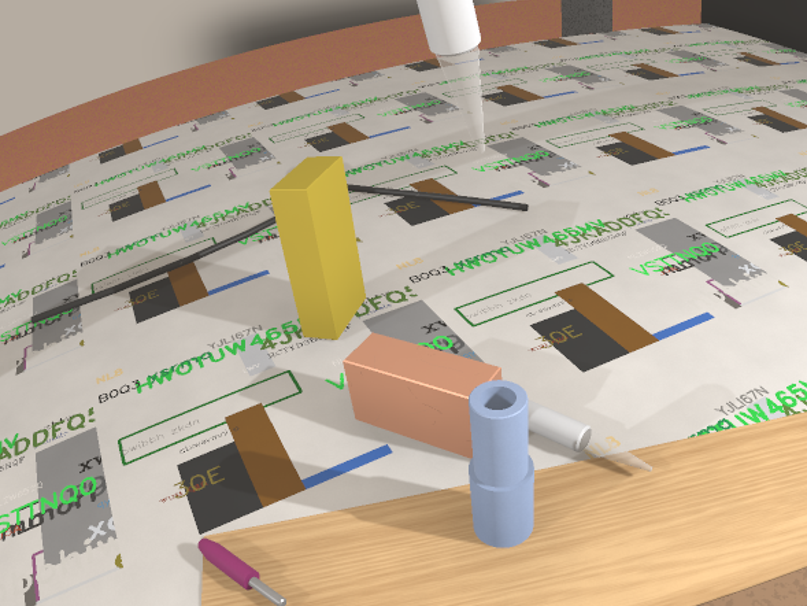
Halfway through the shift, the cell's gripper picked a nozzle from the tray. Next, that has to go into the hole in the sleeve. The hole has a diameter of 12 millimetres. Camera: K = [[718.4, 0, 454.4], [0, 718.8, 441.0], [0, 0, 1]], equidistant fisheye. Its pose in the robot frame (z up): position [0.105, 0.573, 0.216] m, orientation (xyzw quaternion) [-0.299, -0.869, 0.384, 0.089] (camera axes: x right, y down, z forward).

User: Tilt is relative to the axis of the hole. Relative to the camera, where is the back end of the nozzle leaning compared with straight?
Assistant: Toward the camera
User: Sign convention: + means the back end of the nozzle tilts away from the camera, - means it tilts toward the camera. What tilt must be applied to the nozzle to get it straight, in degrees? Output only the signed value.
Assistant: +13
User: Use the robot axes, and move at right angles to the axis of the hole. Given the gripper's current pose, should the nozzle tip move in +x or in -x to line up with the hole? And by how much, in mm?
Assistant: 0 mm
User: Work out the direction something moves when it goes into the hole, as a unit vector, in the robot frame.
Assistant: [0.00, 0.00, -1.00]
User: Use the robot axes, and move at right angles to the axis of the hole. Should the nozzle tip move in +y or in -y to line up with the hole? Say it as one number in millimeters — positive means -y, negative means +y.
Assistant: -1
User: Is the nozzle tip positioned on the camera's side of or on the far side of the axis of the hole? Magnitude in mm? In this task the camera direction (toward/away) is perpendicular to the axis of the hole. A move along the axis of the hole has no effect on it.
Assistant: 1 mm to the far side
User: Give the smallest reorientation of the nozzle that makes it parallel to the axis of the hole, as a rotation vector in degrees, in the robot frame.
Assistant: [6, -14, 0]
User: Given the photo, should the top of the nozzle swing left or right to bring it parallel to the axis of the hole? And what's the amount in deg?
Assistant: 8° right
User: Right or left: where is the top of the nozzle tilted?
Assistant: left
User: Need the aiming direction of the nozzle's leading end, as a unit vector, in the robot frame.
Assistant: [-0.24, -0.10, -0.97]
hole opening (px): (498,398)
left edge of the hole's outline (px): (479,398)
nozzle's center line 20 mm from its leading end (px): (465,86)
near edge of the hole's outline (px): (498,410)
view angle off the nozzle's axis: 57°
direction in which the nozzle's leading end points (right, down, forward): [0.21, 0.54, 0.82]
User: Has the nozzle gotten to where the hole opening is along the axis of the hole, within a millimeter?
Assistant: no
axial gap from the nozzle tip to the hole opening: 84 mm
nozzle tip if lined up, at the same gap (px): (484,152)
